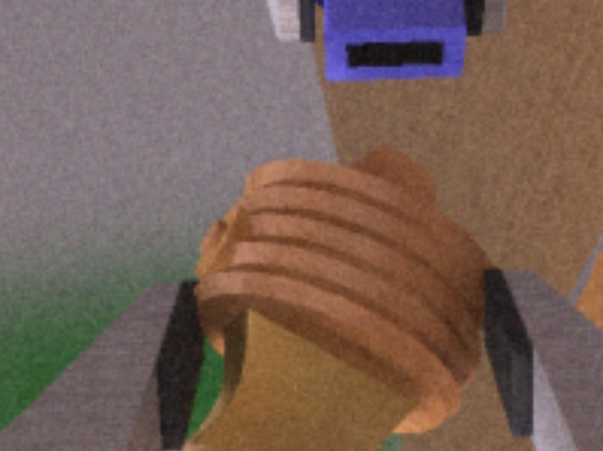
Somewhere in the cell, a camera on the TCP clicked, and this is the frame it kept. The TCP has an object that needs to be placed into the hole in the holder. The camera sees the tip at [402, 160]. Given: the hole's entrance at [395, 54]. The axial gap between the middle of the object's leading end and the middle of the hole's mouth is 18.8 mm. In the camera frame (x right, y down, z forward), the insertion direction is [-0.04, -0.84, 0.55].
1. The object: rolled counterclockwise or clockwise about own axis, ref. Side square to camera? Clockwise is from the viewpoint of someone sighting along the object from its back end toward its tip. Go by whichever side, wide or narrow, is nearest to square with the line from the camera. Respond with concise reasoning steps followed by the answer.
Across its tip, its midline runs from [379, 146] to [424, 174]
Square to the camera, that would run from [377, 150] to [427, 170]
So it's rolled about 18° clockwise
Answer: Clockwise
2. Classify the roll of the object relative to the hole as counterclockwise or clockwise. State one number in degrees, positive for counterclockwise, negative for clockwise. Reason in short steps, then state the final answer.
Across its tip, its midline runs from [379, 146] to [424, 174]
Matched to the hole, that would run from [376, 153] to [428, 167]
So it's rolled about 29° clockwise
Answer: -29
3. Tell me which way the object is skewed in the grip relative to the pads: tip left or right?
Right
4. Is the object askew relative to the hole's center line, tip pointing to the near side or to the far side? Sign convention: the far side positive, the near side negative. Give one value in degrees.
+2
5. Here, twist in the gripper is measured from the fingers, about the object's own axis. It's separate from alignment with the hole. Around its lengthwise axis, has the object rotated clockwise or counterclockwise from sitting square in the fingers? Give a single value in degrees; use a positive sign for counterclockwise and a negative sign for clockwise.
-29
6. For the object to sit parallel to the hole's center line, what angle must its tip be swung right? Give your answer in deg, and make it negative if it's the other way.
-21
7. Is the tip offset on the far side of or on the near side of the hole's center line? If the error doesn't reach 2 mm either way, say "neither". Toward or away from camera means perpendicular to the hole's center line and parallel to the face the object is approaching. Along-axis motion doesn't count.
neither
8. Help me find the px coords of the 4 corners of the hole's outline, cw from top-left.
[346, 43], [444, 40], [442, 64], [346, 67]
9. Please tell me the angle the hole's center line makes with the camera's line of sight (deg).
51°
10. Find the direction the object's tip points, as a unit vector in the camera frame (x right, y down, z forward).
[0.32, -0.79, 0.53]
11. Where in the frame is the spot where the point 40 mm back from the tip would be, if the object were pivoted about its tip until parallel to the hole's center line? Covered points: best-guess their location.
[421, 432]
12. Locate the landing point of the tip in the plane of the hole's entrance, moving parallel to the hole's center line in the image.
[395, 54]
